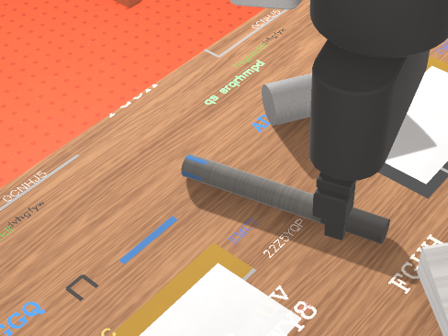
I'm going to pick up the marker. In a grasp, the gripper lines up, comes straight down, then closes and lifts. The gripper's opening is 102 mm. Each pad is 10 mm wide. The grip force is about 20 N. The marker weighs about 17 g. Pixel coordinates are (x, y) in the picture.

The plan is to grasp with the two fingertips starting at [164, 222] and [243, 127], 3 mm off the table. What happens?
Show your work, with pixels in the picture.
Way in: clear.
The fingers overlap it by 13 mm from their tips.
Width at the pads: 15 mm
Once gripped, the pads press on it head-on.
Weight: about 17 g
Center of mass: [282, 197], 58 mm horizontally from the middle of where it's gripped
The pads can hold that.
Answer: It's held firmly, and lifts cleanly.
